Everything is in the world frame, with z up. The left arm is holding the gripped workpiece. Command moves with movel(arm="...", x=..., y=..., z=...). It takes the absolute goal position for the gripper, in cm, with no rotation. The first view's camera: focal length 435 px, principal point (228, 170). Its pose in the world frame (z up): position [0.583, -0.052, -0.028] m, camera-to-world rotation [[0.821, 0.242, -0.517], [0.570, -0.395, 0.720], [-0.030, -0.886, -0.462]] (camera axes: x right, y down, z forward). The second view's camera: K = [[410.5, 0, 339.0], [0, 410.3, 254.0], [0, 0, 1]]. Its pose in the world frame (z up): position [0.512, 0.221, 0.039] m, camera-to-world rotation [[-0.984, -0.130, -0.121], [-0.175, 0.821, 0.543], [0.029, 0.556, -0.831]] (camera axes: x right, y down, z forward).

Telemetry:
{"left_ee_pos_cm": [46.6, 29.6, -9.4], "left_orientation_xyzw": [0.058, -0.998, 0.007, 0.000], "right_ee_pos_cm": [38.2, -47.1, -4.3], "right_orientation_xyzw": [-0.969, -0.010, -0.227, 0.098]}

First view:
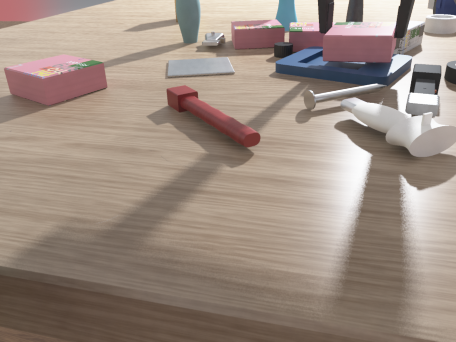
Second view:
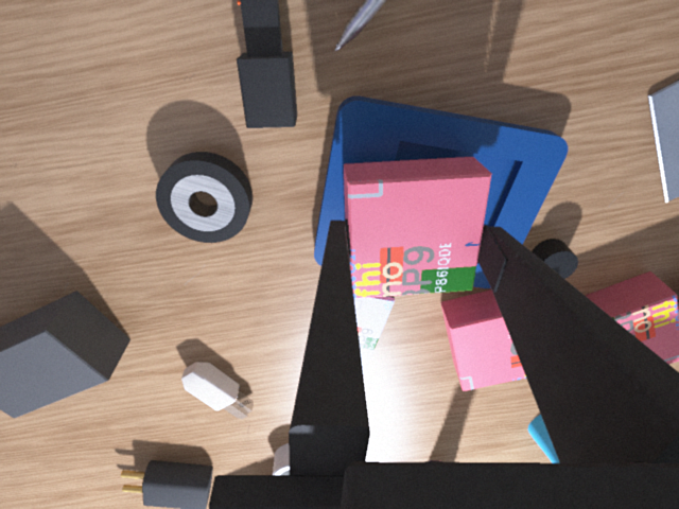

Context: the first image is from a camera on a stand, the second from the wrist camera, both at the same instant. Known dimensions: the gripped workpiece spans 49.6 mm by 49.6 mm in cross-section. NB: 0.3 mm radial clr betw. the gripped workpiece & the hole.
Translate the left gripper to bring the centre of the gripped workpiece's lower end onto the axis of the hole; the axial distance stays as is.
movel(arm="left", x=45.0, y=29.1, z=-9.4)

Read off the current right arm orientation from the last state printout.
[-0.969, -0.010, -0.227, 0.098]
